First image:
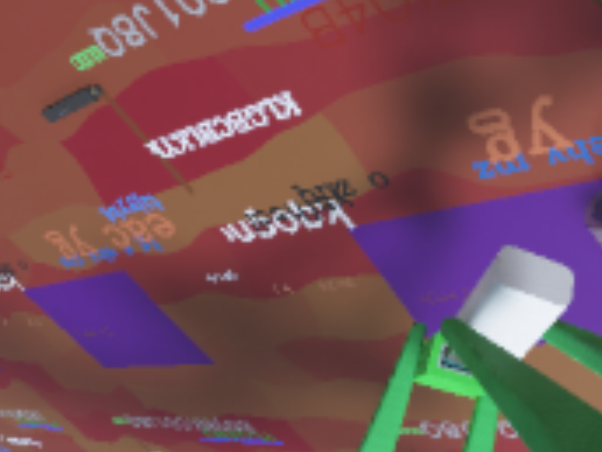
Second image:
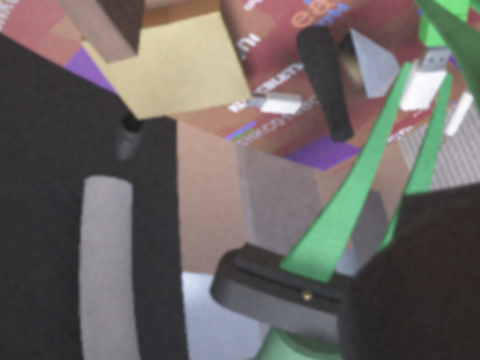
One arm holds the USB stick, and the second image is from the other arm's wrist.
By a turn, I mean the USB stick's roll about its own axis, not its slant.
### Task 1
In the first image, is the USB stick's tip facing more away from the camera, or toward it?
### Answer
Away
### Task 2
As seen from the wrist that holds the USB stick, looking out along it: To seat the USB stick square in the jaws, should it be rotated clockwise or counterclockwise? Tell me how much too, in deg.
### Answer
Counterclockwise, 24°
